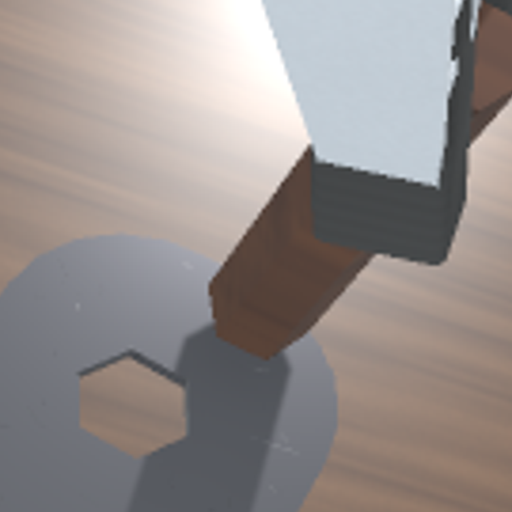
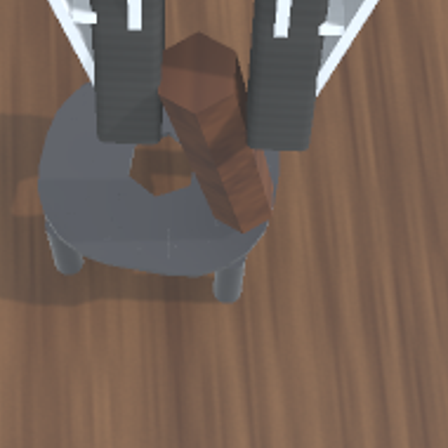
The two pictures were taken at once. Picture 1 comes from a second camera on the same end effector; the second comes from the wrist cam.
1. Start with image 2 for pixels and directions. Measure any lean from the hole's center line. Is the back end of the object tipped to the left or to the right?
left
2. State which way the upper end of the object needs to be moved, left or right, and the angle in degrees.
Right, 8.7 degrees
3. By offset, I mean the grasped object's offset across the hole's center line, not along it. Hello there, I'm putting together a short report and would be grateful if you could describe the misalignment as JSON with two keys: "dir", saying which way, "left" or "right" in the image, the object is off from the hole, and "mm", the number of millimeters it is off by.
{"dir": "right", "mm": 13.8}
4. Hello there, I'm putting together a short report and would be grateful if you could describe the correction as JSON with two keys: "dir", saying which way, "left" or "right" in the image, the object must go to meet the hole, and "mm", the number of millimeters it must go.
{"dir": "left", "mm": 13.8}
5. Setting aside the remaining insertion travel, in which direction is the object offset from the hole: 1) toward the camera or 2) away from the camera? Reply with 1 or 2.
1
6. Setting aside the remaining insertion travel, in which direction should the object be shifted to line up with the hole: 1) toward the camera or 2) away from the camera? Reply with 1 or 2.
2
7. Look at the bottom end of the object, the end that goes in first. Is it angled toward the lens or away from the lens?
away
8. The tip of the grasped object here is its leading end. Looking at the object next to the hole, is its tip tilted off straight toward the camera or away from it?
Its tip is tilted off away from the camera.
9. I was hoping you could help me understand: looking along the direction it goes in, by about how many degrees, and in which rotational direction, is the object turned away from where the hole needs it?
8.3° counterclockwise
